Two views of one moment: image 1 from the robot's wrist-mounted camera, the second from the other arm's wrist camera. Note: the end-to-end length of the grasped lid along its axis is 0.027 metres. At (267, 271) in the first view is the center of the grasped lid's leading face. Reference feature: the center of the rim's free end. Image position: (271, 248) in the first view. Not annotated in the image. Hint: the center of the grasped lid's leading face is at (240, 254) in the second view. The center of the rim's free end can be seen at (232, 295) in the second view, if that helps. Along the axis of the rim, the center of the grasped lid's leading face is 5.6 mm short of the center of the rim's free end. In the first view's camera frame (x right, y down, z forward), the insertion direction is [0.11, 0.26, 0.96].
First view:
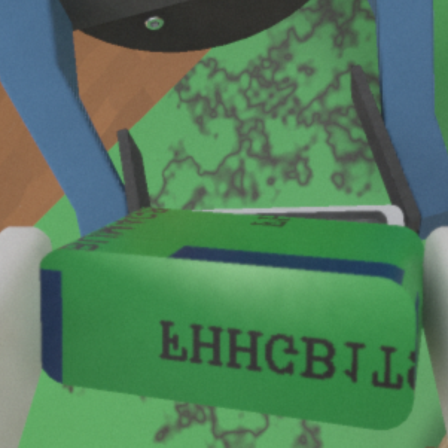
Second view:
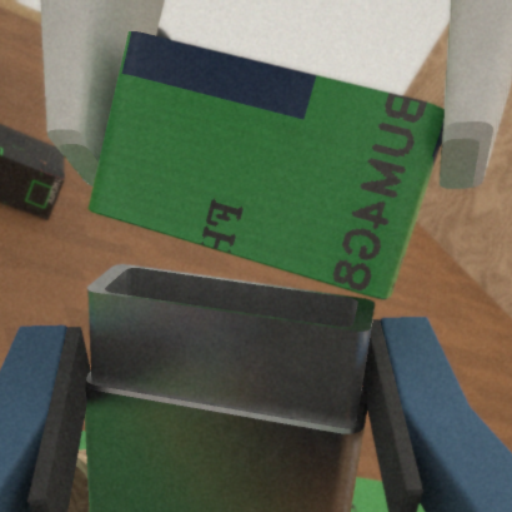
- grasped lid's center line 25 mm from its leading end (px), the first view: (217, 328)
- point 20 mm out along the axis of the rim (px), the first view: (256, 241)
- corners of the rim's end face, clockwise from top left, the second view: (82, 290), (116, 263), (376, 299), (369, 333)
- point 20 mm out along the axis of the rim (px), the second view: (239, 167)
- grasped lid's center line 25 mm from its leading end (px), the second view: (284, 94)
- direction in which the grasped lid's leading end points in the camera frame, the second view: [-0.27, 0.94, 0.21]
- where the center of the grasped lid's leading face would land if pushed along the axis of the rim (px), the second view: (238, 286)
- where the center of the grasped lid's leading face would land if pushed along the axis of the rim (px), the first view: (271, 272)
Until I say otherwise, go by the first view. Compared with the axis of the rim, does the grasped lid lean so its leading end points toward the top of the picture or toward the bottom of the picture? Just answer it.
up
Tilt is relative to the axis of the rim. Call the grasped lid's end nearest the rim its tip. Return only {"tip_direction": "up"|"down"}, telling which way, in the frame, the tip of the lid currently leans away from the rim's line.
{"tip_direction": "up"}
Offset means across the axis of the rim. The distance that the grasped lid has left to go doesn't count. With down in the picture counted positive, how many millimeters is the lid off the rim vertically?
3.9 mm
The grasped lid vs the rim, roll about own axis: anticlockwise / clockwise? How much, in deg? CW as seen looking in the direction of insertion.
clockwise, 5°
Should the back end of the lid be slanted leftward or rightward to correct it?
It should be slanted rightward.
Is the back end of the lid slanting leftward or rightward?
It slants leftward.
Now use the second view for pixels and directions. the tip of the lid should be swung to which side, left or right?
right
